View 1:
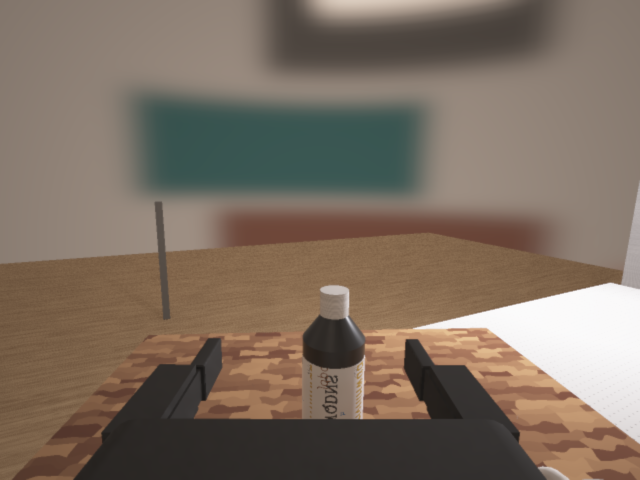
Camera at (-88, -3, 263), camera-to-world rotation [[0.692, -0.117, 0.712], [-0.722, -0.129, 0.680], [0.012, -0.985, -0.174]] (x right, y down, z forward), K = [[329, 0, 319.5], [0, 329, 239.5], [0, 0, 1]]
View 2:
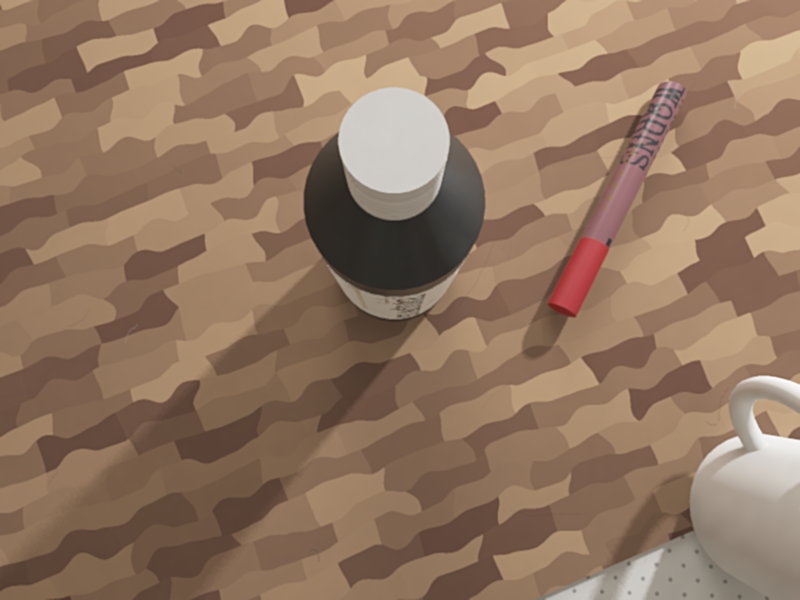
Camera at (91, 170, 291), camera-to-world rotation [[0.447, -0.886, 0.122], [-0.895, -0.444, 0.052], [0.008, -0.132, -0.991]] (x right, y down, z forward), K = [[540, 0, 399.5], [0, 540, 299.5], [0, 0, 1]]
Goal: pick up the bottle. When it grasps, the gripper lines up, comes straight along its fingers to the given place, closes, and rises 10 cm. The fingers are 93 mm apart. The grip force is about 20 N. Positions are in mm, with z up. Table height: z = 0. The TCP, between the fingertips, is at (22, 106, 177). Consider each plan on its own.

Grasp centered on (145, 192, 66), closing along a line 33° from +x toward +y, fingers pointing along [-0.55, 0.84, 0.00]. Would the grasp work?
Yes

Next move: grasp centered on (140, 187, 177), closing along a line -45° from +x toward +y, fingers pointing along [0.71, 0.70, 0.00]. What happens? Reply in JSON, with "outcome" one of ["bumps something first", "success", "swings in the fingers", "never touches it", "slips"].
{"outcome": "never touches it"}

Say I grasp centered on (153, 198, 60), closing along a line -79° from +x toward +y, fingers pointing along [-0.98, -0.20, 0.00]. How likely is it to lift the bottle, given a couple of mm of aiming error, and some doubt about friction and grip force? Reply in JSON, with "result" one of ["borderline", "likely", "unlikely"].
{"result": "borderline"}

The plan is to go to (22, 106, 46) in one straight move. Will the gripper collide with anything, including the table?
No.

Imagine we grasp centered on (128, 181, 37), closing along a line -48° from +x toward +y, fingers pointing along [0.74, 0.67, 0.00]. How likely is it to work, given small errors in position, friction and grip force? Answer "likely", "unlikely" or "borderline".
unlikely

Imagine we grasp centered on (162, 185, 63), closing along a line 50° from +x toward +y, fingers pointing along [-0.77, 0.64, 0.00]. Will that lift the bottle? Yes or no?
No

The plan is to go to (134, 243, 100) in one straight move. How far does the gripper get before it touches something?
About 136 mm

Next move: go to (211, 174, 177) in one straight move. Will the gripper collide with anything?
No
